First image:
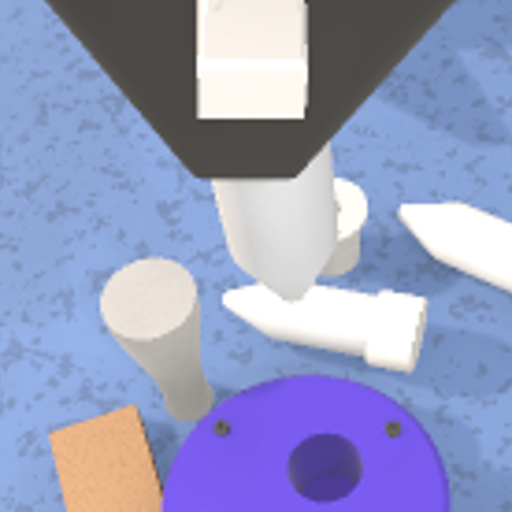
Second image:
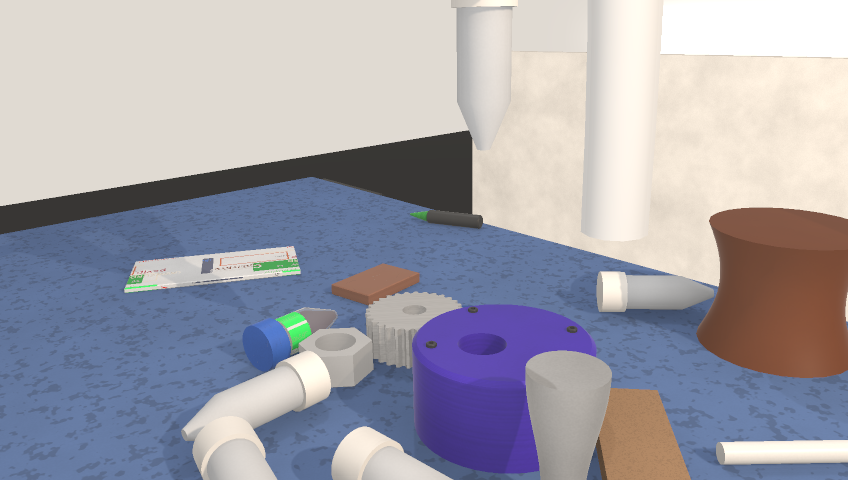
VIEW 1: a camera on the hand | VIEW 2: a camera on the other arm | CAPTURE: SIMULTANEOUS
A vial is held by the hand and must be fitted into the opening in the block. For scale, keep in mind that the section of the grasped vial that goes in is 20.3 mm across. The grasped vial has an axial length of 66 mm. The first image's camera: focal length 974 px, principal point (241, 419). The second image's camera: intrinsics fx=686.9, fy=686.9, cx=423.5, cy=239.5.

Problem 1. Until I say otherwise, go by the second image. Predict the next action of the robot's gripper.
It's lined up and straight, so slide it straight in.

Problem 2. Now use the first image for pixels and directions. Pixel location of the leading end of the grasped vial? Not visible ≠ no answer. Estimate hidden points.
(293, 292)

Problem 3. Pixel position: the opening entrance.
(324, 467)

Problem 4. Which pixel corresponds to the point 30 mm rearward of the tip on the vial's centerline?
(275, 192)

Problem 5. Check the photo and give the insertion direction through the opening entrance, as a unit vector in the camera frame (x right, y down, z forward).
[0.15, 0.46, 0.88]

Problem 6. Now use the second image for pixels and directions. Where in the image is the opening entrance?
(482, 343)

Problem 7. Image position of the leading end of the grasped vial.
(483, 149)

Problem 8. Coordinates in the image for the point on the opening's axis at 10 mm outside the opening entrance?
(482, 322)

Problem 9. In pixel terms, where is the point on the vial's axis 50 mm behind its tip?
(484, 13)

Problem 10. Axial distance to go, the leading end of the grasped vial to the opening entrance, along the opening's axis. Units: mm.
83 mm

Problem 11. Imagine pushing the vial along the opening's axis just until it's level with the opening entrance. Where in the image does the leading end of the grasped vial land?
(482, 343)

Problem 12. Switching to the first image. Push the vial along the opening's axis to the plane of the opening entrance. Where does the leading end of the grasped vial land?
(324, 467)

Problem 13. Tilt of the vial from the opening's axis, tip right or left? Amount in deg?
0.0 degrees
